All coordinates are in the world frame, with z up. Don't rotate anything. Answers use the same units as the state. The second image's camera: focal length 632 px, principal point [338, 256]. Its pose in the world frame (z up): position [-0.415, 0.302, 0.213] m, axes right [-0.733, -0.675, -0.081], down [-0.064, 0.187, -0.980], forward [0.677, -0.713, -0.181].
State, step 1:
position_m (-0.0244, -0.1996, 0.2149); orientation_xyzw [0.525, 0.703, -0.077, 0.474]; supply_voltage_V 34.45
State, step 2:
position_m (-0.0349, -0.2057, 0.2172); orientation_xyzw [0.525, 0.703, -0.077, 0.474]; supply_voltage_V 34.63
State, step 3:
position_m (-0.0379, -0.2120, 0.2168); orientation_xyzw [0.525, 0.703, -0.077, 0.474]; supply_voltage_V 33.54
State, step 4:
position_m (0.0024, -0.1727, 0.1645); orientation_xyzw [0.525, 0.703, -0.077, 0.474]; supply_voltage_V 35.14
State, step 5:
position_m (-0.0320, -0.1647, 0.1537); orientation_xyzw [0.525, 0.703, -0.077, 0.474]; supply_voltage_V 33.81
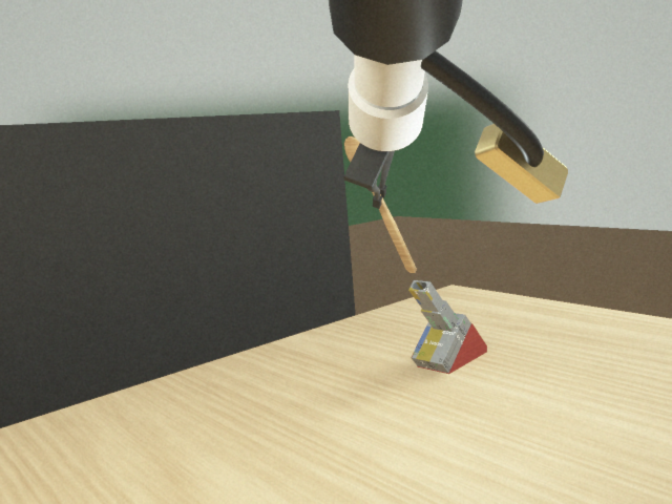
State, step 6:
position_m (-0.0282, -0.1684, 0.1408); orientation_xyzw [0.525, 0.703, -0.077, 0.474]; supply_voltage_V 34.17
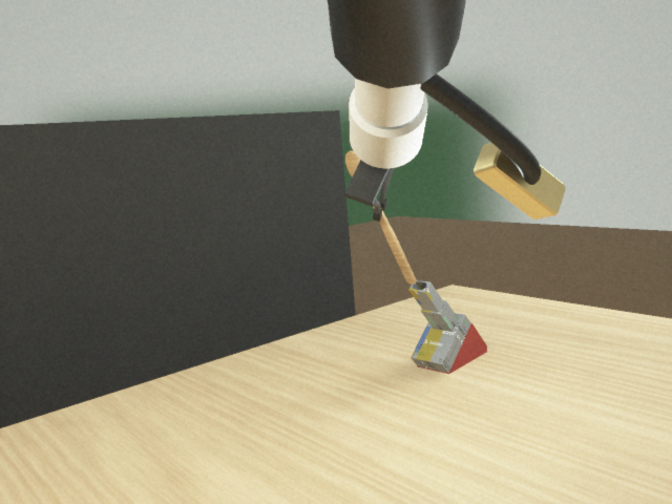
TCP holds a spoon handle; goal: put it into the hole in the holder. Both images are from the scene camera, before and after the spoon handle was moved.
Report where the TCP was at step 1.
(-0.0244, -0.1996, 0.2149)
